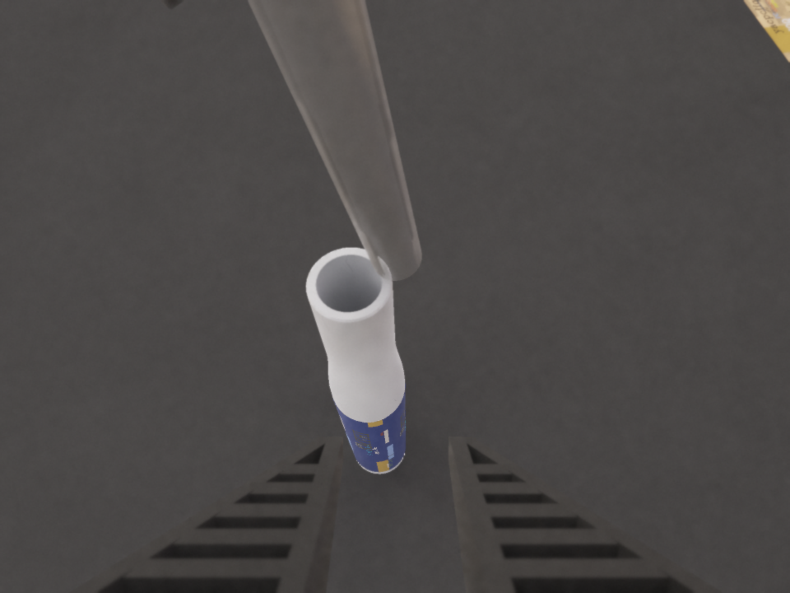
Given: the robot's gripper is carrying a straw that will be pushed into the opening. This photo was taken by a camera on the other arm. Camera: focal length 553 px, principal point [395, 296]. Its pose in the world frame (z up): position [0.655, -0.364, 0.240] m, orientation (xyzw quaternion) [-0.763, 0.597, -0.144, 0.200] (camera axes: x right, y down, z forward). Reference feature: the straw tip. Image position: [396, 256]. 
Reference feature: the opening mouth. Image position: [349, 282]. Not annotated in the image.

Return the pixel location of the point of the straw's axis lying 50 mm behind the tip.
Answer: [341, 96]

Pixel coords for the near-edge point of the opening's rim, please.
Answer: [351, 312]

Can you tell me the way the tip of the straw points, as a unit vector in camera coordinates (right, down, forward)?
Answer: [0.13, 0.31, 0.94]

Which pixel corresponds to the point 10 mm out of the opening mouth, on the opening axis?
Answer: [344, 256]

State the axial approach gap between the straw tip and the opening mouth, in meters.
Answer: 0.0035 m

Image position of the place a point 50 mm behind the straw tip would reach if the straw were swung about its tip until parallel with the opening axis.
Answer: [389, 39]

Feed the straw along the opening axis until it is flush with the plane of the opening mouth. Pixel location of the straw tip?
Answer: [396, 266]

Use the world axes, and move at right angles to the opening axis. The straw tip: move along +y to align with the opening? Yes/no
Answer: Yes

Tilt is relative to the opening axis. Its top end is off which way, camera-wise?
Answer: Toward the camera.

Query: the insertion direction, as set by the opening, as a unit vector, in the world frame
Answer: [0.00, 0.00, -1.00]

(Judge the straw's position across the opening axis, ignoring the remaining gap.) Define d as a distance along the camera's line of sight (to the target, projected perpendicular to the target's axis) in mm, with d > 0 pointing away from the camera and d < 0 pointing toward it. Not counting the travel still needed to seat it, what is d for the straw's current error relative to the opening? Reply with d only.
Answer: 2.8

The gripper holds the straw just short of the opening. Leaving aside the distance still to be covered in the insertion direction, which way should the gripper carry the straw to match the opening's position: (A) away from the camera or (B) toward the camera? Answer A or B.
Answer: B

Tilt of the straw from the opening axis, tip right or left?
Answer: Right

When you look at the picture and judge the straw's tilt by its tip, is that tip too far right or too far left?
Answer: The tip is too far right.

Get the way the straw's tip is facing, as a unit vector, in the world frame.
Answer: [0.20, -0.07, -0.98]
